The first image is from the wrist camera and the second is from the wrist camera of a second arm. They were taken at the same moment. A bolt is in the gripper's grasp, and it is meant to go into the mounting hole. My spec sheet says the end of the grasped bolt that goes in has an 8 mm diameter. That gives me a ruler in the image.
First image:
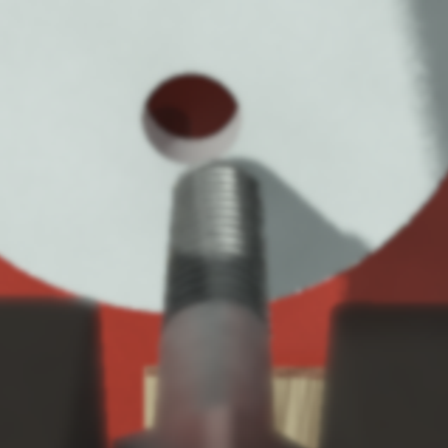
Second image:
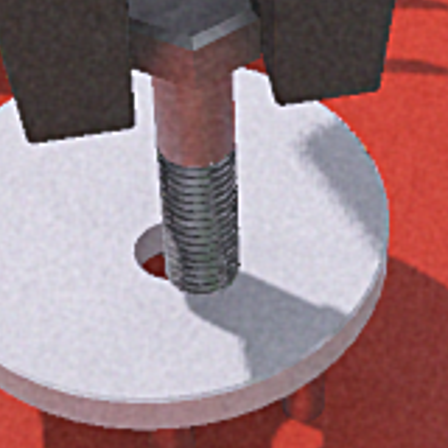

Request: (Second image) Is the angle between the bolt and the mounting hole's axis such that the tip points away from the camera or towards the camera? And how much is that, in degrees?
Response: 2 degrees away
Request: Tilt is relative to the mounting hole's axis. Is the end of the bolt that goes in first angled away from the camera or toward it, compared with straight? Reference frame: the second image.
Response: away
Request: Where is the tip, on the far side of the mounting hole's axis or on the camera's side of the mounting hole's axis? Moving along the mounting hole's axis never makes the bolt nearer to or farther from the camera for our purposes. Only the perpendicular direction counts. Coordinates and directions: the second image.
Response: Camera's side
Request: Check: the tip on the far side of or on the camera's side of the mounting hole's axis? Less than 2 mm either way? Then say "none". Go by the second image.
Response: Camera's side
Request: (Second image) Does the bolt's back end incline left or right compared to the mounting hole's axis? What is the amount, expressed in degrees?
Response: 1 degree left
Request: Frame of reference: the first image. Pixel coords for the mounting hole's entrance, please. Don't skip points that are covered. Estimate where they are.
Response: (191, 120)
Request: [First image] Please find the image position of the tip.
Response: (218, 197)
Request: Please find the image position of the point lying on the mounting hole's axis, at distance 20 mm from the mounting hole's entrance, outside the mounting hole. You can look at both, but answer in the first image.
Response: (188, 245)
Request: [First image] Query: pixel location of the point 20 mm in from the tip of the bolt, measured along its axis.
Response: (215, 344)
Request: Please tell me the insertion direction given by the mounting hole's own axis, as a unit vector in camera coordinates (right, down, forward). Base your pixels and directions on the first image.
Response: [-0.03, -0.58, 0.82]
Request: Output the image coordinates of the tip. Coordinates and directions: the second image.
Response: (202, 269)
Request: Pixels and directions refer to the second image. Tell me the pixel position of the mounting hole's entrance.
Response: (173, 250)
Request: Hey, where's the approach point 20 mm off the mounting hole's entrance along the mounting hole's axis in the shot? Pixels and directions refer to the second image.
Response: (166, 117)
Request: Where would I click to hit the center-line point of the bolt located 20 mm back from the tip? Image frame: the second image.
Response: (195, 139)
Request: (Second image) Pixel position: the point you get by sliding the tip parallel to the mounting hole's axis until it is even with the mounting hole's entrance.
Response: (203, 286)
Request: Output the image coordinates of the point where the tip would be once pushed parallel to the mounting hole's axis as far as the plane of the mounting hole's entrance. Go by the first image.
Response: (217, 181)
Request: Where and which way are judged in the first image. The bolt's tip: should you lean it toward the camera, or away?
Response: away
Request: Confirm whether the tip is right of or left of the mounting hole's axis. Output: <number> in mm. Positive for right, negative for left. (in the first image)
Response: 2.2
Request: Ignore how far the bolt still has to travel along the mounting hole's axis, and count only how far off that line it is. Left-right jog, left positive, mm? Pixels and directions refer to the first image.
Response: 2.2 mm
